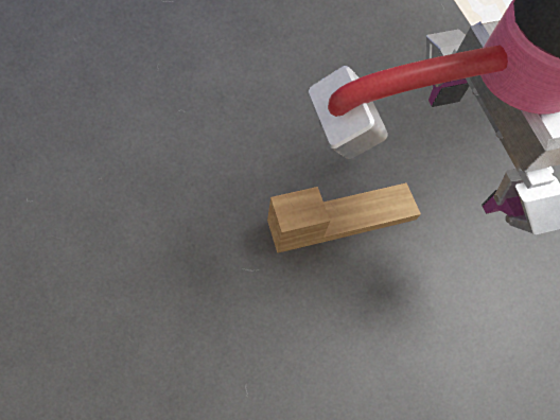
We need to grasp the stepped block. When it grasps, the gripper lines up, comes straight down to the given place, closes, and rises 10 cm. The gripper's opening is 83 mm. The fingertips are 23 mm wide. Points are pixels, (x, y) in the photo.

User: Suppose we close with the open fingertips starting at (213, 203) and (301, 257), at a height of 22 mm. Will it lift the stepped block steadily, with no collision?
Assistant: No.
